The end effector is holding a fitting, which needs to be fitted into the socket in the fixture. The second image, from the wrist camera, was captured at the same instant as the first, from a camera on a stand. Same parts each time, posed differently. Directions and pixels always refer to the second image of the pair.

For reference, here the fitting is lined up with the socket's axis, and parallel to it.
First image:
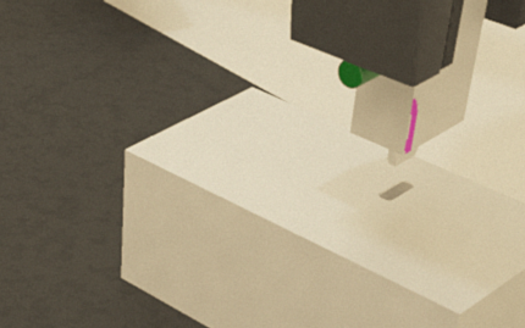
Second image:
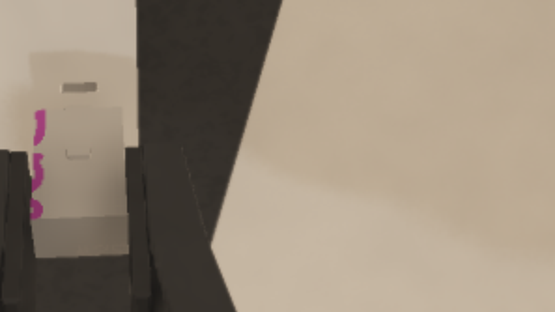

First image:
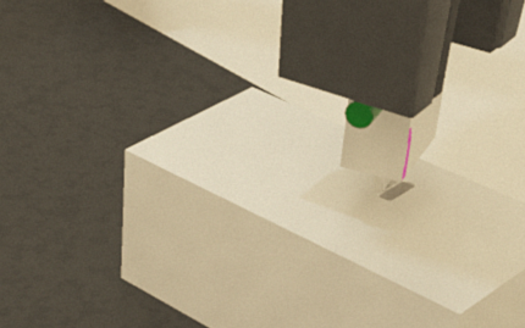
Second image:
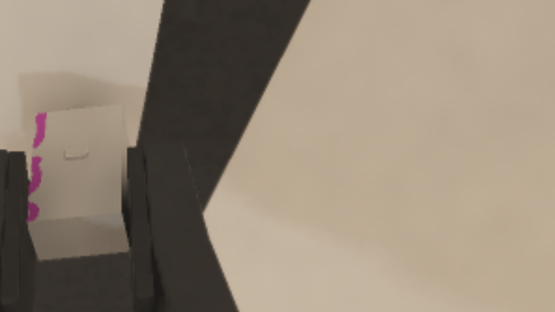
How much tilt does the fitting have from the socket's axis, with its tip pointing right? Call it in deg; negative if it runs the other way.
1
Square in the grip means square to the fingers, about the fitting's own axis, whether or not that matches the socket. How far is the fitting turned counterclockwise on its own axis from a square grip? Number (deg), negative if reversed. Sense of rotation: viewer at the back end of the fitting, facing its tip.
7
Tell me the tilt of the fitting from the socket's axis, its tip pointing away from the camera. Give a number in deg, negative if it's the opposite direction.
0
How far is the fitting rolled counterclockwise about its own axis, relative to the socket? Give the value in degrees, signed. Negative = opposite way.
16
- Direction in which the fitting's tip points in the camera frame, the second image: [-0.01, -0.72, 0.70]
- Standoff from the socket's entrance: 0.2 mm

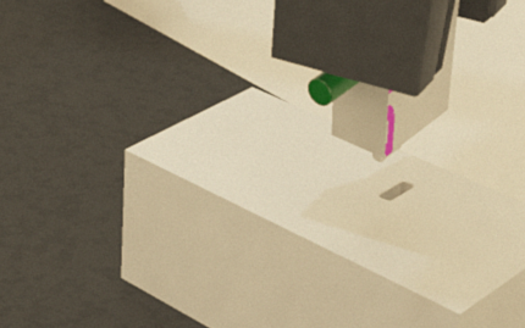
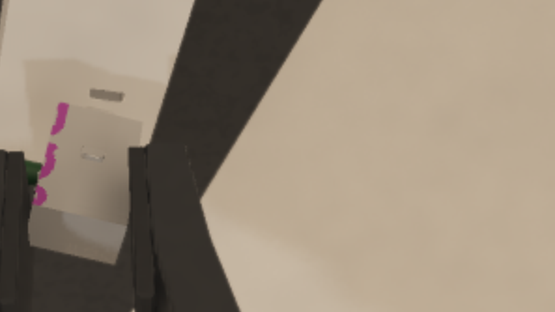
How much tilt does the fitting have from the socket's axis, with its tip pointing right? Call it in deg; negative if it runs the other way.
9
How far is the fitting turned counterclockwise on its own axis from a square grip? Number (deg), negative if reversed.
-14
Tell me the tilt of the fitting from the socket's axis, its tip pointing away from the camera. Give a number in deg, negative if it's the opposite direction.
2
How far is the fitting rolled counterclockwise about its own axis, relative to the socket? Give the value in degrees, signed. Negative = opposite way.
0
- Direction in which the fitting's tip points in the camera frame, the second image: [0.11, -0.69, 0.72]
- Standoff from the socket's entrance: 5.8 mm

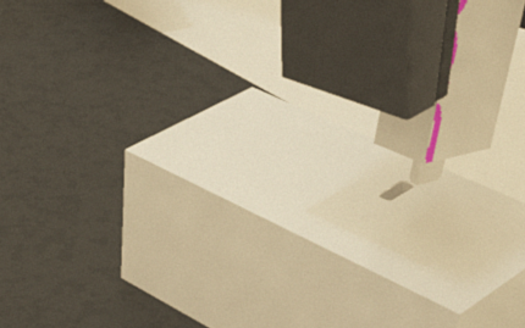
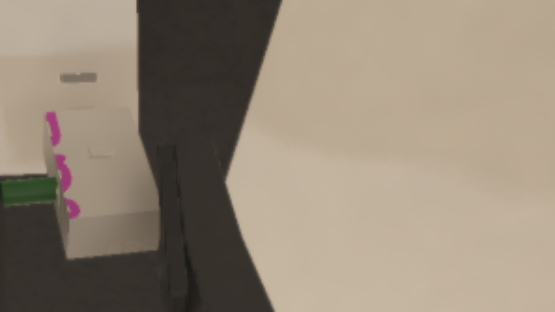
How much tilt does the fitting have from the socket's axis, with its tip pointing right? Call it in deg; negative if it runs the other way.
-10
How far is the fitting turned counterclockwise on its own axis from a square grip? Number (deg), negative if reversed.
-6
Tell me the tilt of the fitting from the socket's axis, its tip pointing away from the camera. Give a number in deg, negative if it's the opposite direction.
4
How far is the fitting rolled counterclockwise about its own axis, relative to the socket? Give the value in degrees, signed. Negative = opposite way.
-7
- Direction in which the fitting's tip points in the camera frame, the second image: [-0.21, -0.70, 0.69]
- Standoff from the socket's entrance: 3.1 mm
